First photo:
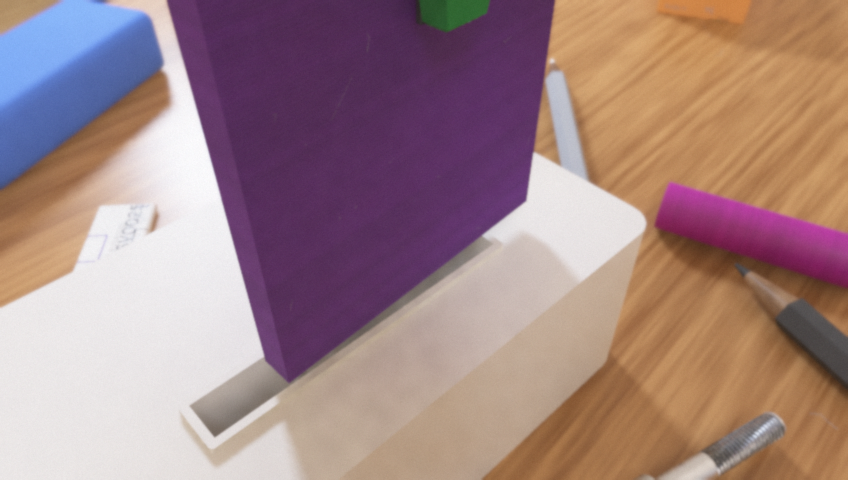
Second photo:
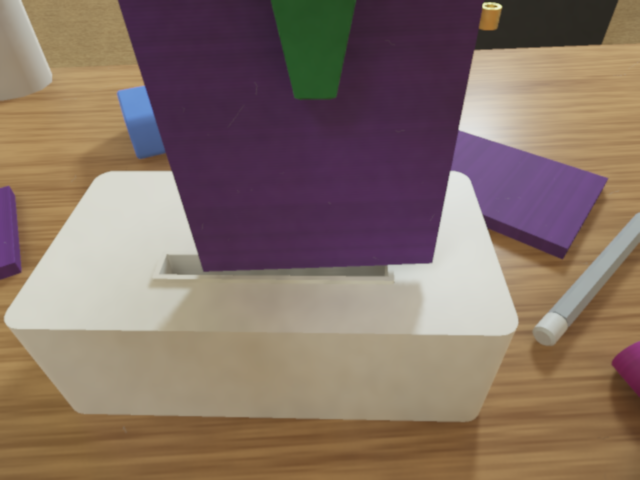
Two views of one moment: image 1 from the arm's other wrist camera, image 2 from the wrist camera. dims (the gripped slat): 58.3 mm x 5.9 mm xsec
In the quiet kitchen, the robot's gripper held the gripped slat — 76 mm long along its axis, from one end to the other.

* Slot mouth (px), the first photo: (358, 315)
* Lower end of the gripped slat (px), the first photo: (410, 272)
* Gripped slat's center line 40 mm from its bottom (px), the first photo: (407, 70)
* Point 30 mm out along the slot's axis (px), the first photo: (343, 175)
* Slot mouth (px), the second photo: (274, 265)
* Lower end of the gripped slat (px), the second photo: (317, 259)
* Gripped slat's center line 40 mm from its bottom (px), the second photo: (309, 121)
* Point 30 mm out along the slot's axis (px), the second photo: (261, 170)
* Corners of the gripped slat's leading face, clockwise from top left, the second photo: (207, 255), (428, 247), (432, 264), (203, 272)
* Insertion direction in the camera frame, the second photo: [0.02, 0.73, 0.68]
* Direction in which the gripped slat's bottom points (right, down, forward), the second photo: [0.04, 0.72, 0.70]
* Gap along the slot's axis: 3 mm
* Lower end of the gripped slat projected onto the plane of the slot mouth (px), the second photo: (317, 267)
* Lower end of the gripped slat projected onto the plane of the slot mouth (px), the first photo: (411, 283)
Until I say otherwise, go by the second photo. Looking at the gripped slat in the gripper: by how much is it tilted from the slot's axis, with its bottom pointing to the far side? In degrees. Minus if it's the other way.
1
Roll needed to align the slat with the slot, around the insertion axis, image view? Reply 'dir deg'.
cw 3
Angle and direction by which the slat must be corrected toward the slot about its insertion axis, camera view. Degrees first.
3° clockwise
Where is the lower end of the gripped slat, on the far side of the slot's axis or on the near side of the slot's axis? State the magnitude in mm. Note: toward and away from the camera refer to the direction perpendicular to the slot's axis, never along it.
Near side, 2 mm
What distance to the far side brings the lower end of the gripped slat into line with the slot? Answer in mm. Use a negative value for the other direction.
2
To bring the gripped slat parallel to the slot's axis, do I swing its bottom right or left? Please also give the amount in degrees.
Left, 1°
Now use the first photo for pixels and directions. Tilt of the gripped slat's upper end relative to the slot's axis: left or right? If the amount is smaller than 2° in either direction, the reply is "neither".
neither
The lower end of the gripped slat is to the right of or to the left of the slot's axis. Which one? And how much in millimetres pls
Right, 10 mm
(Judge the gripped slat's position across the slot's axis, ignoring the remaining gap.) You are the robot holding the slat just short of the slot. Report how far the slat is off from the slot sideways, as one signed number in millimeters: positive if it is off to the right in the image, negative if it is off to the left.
+10 mm
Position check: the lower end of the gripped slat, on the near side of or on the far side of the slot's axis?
Far side
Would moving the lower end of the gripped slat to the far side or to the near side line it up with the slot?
Near side
